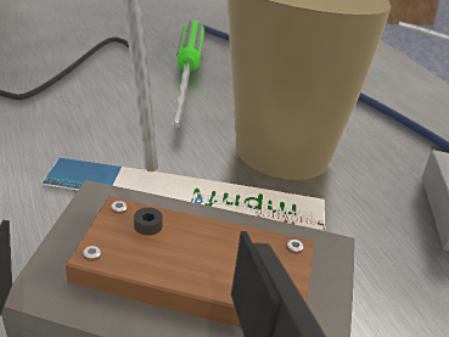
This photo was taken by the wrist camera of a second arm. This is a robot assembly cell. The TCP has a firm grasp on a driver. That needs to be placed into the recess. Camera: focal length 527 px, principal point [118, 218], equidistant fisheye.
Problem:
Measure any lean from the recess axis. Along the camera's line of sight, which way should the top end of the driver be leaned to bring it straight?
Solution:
Away from the camera

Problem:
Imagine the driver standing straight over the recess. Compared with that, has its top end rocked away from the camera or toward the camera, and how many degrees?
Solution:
Toward the camera, 6 degrees.

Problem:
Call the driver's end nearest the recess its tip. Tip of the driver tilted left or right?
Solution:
Right

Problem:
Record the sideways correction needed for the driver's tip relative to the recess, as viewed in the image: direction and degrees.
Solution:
Left, 6°

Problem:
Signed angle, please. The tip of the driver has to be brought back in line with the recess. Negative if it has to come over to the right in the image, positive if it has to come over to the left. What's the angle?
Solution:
6°

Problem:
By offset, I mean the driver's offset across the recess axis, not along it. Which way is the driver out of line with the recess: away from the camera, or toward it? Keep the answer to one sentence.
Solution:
It is out of line toward the camera.

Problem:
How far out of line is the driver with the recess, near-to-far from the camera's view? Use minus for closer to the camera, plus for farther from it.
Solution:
-1.7 mm

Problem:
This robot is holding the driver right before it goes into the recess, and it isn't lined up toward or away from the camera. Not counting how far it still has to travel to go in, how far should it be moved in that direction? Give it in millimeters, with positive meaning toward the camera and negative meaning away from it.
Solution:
-1.7 mm
